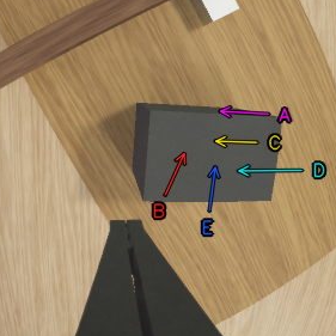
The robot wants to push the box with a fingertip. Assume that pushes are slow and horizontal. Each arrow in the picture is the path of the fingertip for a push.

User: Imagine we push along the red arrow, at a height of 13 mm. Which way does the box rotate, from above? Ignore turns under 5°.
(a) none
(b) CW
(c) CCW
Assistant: a
